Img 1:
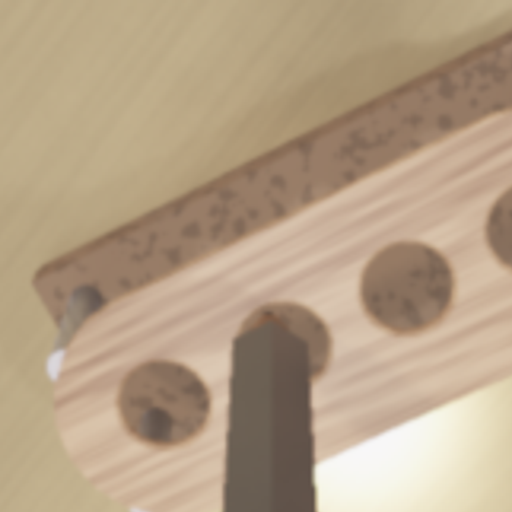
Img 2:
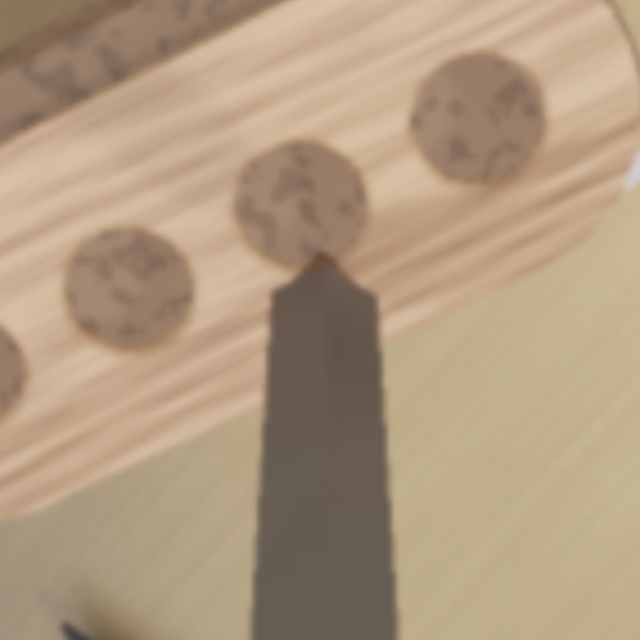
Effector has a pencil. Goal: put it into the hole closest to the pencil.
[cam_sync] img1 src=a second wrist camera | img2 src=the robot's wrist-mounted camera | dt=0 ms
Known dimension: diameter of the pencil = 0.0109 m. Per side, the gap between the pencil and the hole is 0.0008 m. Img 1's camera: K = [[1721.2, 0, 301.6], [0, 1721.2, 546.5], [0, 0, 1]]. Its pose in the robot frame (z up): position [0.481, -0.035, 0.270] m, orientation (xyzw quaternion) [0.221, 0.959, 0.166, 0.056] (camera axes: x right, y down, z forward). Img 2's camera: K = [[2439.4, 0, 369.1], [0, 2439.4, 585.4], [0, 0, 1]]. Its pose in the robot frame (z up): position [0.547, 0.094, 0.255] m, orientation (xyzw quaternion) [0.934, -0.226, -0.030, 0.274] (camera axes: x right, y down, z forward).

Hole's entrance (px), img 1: [284, 348]
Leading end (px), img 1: [269, 314]
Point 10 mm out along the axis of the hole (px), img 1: [284, 373]
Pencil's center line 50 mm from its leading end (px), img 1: [269, 461]
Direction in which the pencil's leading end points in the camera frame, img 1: [-0.02, -0.44, 0.90]
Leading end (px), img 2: [322, 256]
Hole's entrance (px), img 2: [300, 207]
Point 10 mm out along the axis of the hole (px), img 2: [299, 240]
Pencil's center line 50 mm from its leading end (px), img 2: [322, 464]
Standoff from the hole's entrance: 0.2 mm
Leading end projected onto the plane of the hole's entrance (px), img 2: [322, 256]
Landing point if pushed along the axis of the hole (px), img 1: [269, 314]
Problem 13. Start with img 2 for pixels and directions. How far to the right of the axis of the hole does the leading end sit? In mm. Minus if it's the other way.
2.1
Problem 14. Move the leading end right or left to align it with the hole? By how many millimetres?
Left, 2.1 mm
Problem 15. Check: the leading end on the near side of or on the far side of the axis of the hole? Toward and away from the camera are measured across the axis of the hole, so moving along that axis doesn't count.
Far side
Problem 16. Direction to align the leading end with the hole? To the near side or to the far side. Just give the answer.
Near side
